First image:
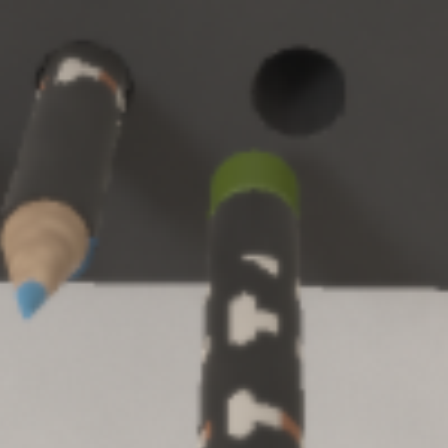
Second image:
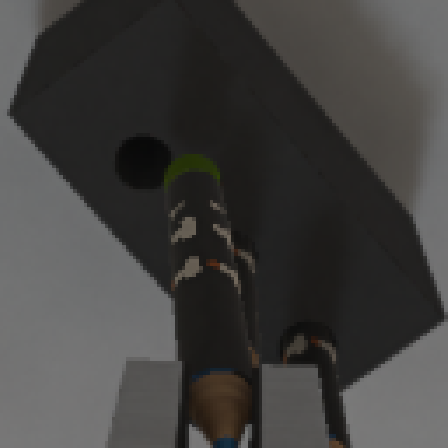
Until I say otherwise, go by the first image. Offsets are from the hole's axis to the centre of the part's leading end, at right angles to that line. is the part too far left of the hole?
yes
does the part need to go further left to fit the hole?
no
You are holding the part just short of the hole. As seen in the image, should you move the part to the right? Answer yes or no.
Yes
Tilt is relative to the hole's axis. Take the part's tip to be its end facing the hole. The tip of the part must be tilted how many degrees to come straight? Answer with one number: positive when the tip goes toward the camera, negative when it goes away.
-4°
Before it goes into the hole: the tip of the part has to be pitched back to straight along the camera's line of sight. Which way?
Away from the lens
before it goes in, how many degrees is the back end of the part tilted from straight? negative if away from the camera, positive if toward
-4°
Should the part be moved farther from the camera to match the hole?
No
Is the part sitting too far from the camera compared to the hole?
Yes
